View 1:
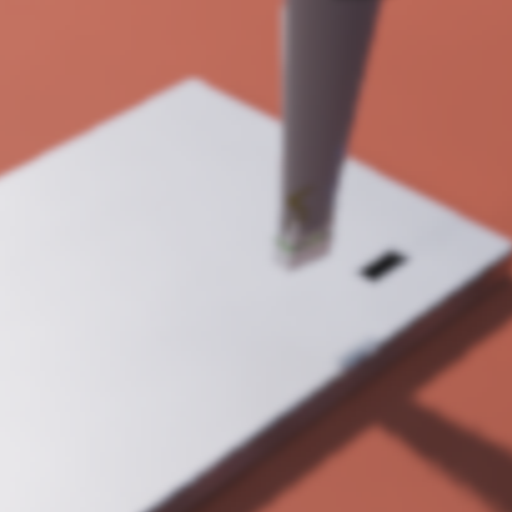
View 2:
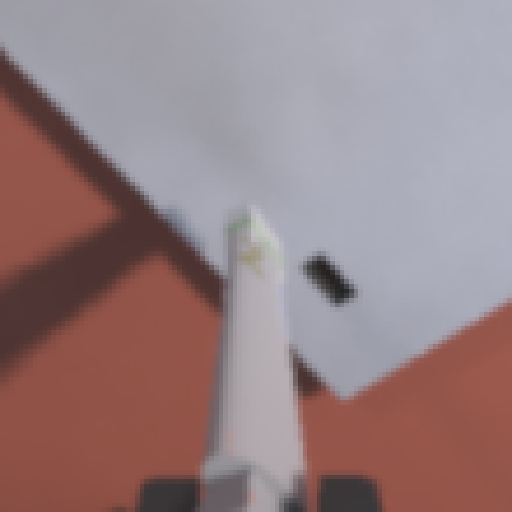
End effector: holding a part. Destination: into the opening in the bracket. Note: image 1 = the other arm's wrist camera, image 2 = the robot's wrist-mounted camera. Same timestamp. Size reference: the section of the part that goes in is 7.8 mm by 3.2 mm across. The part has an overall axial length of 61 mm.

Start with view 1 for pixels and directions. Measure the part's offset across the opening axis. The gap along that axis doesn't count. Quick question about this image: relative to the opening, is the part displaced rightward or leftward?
It's displaced leftward.
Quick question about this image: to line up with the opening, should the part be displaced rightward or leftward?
It should be displaced rightward.
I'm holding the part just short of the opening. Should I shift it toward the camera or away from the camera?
I should shift it away from the camera.
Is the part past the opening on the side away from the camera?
No
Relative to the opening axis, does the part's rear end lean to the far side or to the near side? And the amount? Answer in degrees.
far side, 0.8°
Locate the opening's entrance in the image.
[383, 265]
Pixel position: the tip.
[301, 259]
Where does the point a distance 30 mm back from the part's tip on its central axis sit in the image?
[326, 67]
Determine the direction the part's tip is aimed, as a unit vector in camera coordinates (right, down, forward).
[-0.17, 0.80, 0.57]
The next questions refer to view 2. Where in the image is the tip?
[254, 228]
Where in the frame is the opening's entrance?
[328, 280]
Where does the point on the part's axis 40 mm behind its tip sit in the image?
[258, 456]
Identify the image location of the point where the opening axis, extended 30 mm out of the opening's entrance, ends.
[339, 424]
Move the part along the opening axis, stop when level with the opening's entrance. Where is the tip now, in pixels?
[254, 186]
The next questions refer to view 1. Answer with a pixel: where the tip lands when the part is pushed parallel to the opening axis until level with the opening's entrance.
[298, 315]
